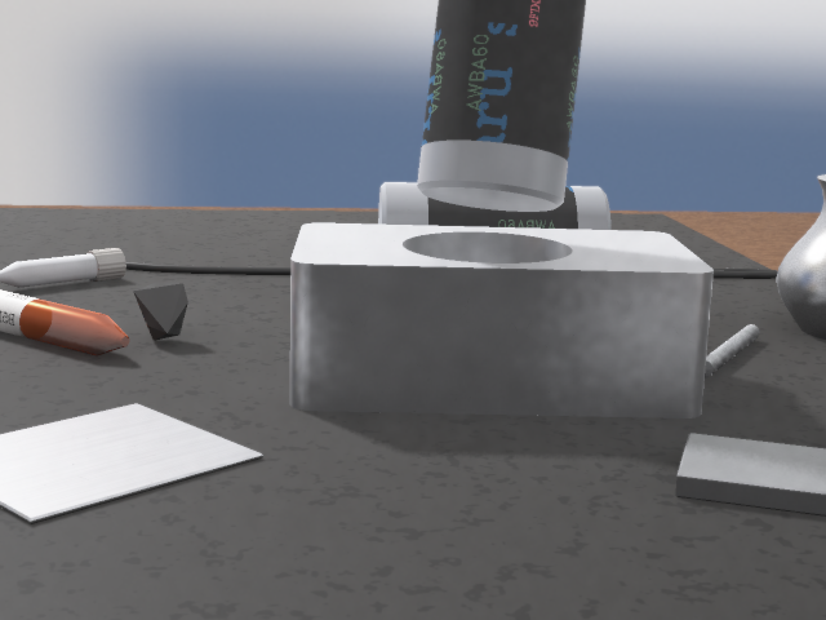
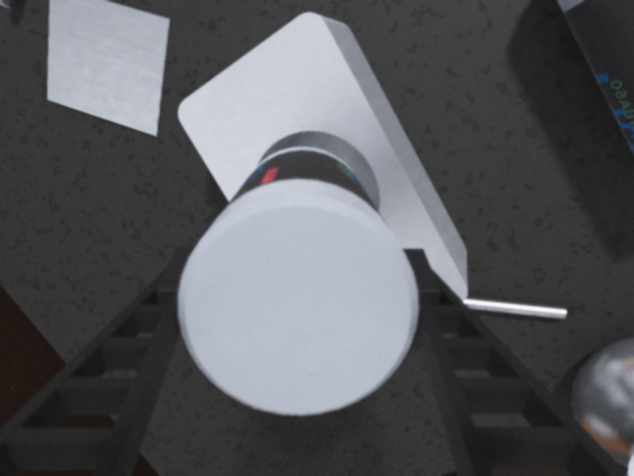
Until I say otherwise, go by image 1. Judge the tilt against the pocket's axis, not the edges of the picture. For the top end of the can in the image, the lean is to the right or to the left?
right

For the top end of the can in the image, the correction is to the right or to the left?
left

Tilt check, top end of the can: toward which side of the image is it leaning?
Right

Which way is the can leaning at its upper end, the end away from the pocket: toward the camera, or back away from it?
Back away from it

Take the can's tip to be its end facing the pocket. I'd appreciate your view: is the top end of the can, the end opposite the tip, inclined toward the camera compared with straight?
No

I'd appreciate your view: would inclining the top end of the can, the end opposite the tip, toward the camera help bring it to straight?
Yes
